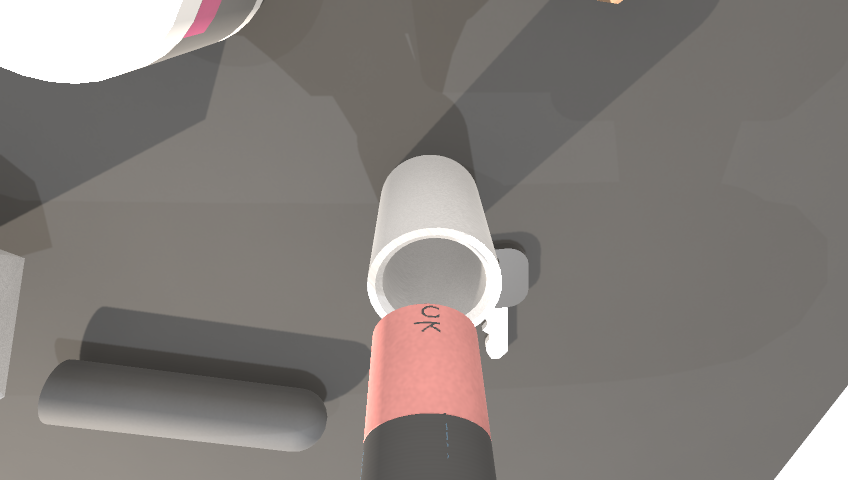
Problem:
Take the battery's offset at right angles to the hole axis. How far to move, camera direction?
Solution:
1.7 mm toward the camera.

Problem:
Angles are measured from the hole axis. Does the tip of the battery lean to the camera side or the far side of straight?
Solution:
It leans to the camera side, by 10.0°.

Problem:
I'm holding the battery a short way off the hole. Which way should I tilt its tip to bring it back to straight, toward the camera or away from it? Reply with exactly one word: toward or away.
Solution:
away

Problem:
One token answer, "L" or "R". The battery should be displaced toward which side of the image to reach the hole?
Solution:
R

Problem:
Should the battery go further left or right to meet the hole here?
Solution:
right

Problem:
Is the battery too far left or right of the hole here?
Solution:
left
